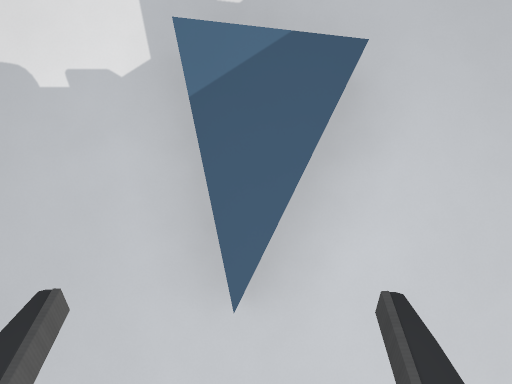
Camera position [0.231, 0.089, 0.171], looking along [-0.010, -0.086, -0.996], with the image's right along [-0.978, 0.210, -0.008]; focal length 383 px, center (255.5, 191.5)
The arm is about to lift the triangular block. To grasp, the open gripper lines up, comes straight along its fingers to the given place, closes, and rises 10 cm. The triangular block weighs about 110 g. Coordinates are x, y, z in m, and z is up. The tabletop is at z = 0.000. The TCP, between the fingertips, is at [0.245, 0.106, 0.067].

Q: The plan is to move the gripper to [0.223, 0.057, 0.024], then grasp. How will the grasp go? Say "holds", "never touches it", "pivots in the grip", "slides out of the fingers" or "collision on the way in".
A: holds
